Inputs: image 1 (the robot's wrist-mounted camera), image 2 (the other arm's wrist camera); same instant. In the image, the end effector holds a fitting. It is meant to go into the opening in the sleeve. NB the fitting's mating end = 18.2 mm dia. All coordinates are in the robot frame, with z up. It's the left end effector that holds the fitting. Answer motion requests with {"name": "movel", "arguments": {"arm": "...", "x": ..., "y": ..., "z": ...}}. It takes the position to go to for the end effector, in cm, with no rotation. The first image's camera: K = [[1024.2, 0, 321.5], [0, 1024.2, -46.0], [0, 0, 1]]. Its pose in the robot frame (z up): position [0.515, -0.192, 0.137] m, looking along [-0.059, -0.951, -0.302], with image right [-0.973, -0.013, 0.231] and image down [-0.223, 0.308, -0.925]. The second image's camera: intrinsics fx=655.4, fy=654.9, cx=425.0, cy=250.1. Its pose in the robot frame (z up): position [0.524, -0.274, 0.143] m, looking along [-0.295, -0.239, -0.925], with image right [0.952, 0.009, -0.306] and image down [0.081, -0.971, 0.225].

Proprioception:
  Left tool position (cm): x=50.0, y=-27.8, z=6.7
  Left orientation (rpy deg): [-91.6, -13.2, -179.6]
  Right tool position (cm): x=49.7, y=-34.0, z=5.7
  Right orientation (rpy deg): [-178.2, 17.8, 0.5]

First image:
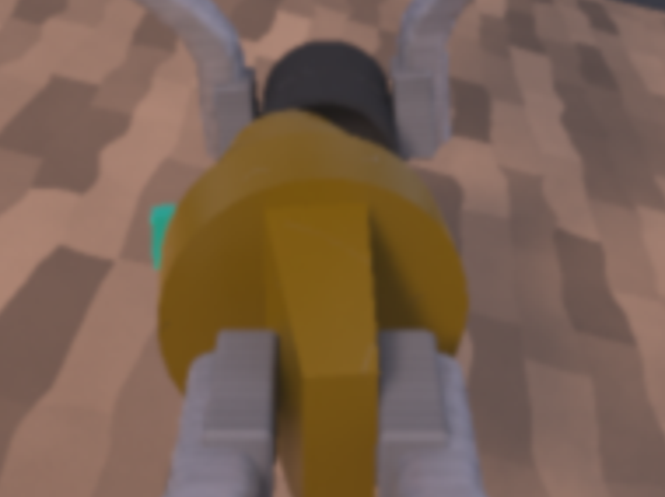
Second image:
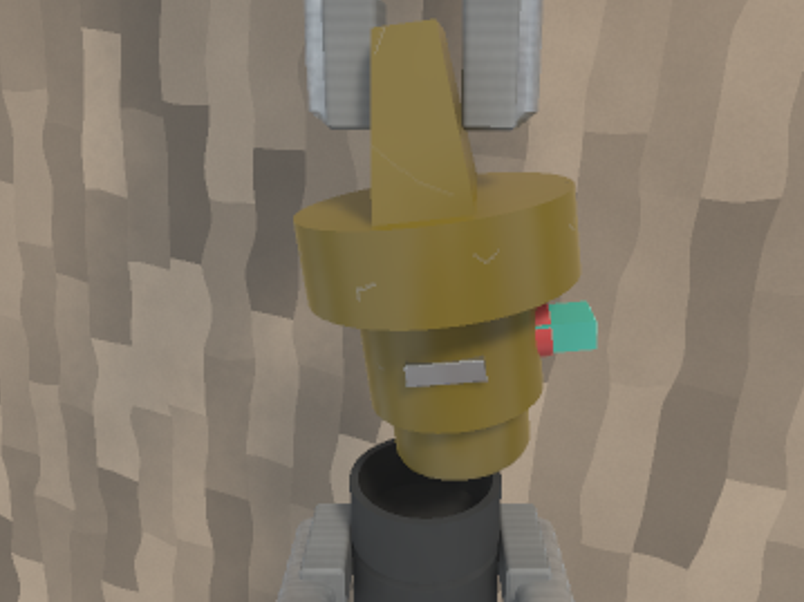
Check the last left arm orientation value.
[-91.6, -13.2, -179.6]
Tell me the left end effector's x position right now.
50.0
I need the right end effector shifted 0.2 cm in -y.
{"name": "movel", "arguments": {"arm": "right", "x": 49.7, "y": -34.2, "z": 5.7}}
